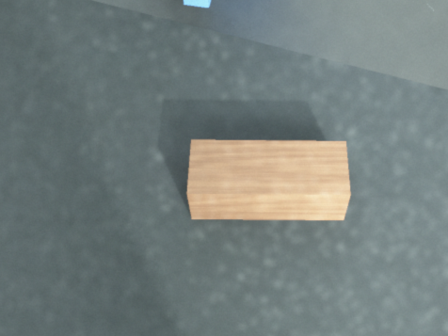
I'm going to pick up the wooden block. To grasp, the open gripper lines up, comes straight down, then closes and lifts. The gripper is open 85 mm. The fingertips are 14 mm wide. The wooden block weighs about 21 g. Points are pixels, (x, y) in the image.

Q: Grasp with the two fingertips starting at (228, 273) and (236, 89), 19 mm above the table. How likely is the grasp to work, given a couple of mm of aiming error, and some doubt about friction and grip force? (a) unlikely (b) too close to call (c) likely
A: b
